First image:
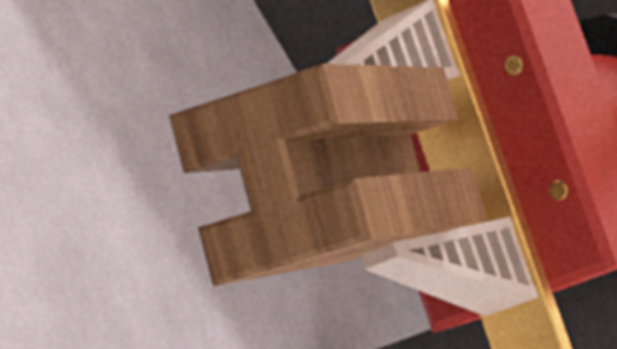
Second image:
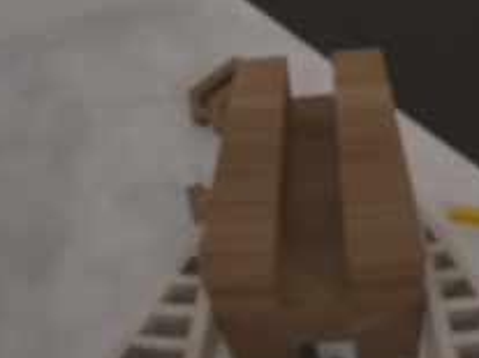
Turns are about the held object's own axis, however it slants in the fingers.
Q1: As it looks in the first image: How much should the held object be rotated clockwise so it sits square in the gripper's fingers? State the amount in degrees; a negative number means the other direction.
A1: -4

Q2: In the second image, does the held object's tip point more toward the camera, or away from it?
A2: away

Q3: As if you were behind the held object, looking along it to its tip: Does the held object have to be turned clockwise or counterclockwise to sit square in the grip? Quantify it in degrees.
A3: clockwise, 4°
